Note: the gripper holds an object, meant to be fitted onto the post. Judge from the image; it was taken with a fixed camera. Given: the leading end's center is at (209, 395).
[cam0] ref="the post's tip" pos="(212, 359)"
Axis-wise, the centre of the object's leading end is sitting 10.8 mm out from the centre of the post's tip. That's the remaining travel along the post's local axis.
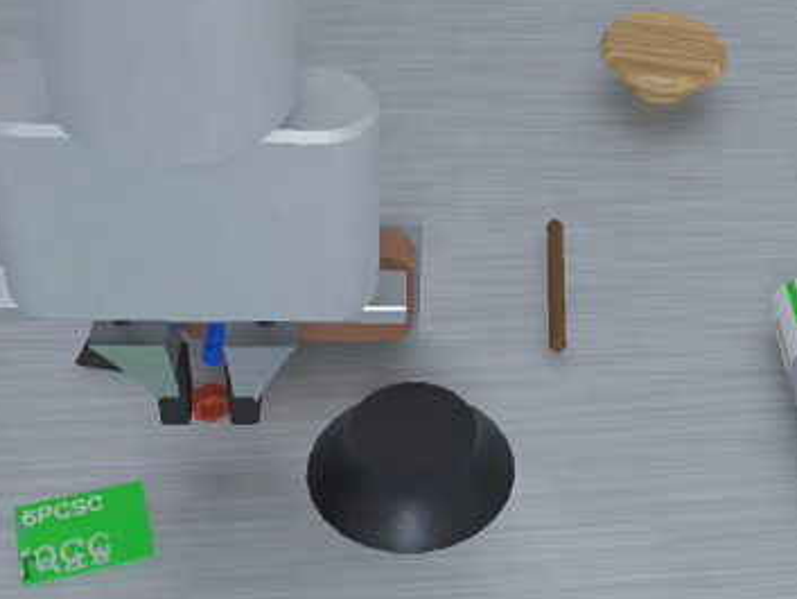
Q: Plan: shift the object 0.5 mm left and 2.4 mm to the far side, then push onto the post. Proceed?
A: Not yet. That move goes the wrong way. Tilt the object's rear end 14 deg left, pivoting on its leading end. Shift the object 0.5 mm left and 2.4 mm to the near side. Then guide it straight on.
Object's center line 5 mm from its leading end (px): (212, 409)
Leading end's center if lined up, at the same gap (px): (208, 389)
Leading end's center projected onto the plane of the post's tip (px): (213, 365)
